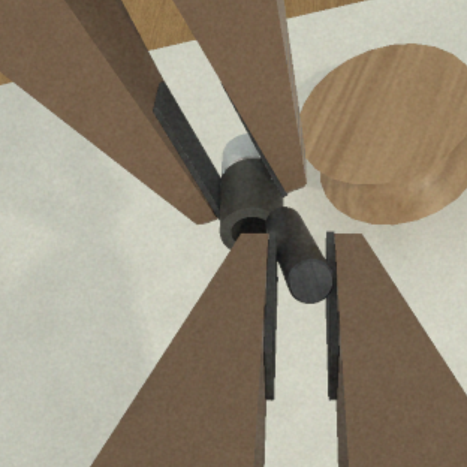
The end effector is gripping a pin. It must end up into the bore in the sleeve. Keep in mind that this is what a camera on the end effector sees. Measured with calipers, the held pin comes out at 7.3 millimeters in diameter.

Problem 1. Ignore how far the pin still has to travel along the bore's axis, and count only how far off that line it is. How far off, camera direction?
3.5 mm too close to the camera.

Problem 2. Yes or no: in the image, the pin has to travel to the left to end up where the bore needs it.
Yes

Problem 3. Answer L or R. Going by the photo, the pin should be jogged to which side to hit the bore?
L

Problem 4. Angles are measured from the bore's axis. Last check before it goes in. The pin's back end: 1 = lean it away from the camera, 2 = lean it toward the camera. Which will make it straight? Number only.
1

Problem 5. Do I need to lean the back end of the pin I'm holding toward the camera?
No.

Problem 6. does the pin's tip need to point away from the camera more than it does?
no

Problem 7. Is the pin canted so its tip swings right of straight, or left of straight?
Left

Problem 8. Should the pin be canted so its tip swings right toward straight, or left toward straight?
Right
